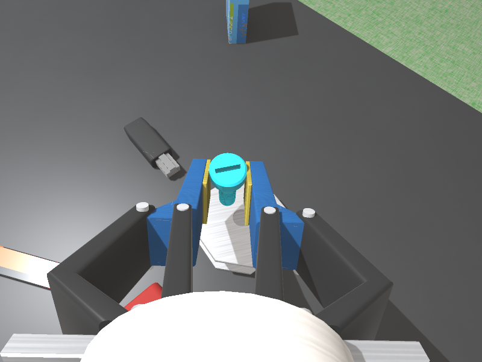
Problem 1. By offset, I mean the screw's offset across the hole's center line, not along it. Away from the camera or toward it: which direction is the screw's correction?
Toward the camera.
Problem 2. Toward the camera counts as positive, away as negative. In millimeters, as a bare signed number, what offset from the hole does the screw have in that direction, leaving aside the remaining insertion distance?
-3
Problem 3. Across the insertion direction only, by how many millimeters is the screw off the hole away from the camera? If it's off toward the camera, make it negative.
+3 mm
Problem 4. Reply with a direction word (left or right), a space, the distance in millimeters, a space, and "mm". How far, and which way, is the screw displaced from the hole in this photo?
left 10 mm
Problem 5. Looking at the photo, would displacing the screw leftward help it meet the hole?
No
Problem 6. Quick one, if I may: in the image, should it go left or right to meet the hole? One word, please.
right
